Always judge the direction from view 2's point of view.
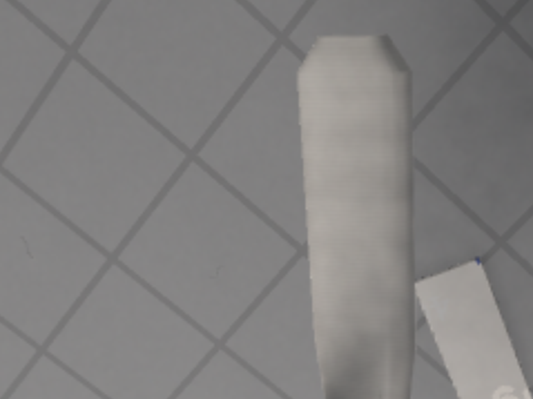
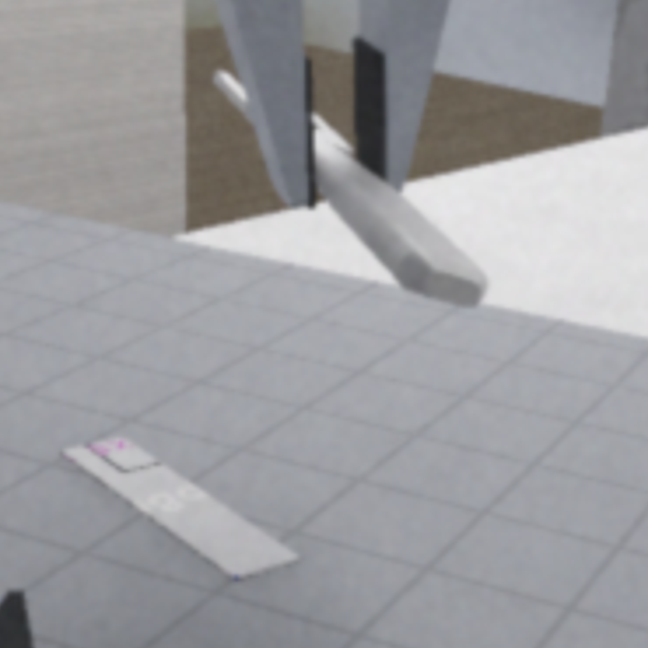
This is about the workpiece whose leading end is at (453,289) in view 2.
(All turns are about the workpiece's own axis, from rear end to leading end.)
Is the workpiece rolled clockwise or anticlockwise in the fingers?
clockwise
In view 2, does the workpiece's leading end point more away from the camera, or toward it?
toward
